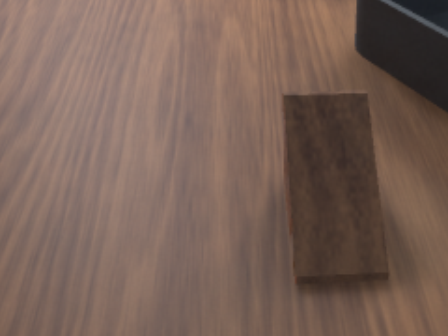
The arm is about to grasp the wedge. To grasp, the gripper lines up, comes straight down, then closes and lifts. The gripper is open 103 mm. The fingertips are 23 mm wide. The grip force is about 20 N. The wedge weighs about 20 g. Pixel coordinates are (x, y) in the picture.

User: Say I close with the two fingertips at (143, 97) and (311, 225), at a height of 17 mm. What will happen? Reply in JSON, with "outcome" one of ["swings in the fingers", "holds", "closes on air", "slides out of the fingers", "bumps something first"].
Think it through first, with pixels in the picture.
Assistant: Way in: clear.
The fingers overlap it by 6 mm from their tips.
They meet a corner or a slope.
That's too steep for friction to hold.
Answer: {"outcome": "slides out of the fingers"}
